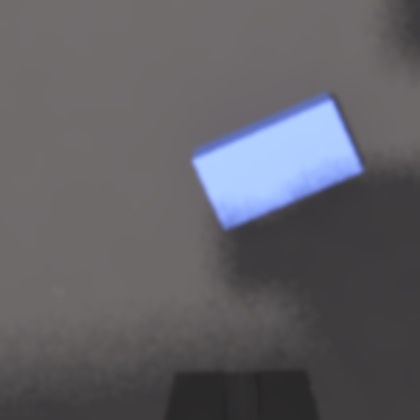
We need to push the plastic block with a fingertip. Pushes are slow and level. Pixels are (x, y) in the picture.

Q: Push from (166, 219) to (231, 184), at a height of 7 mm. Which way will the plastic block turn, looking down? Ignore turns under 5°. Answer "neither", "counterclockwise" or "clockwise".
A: neither
